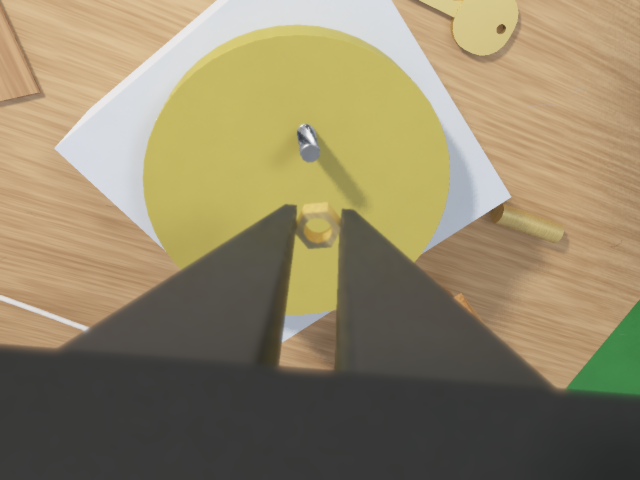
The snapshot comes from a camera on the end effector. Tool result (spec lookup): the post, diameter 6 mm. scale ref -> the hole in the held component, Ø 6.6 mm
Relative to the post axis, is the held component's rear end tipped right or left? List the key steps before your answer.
Leading end at [318, 220]
10 mm back along its center line: [316, 241]
If it were straight, that would be at [322, 241]
The difference has a component of 5.4 px left
At about 4.41 px/mm, that's 5.4 / 4.41 = 1.2 mm
Its rear end leans asin(1.2 / 10) = 7° that way, so its leading end points right
Answer: left
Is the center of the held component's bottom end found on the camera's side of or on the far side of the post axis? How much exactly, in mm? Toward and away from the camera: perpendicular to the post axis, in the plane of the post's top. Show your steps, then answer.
Leading end at [318, 220], post at [310, 153]
Gap along the axis ≈ 34.6 mm
Pushed straight on, it lands at [308, 164]
Its miss has a component of 10.6 px away from the camera
Scale that way ≈ 3.16 px/mm
Offset = 10.6 / 3.16 = 3.4 mm
Answer: far side, 3.4 mm
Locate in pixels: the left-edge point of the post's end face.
[300, 155]
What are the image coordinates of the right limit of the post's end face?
[320, 151]
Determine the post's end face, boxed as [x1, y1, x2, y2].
[300, 144, 320, 162]
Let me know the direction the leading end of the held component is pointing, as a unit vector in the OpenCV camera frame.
[0.04, -0.49, 0.87]
